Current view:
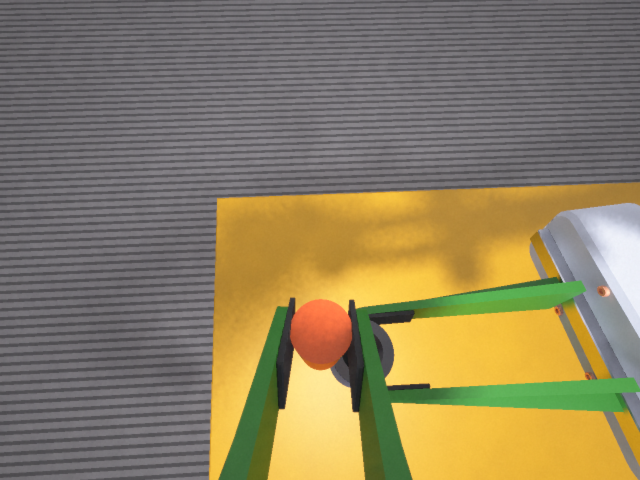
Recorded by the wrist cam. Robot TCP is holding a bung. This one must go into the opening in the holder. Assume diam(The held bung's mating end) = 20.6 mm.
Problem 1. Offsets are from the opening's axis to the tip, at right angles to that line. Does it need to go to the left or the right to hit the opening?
right
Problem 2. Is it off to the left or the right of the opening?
left
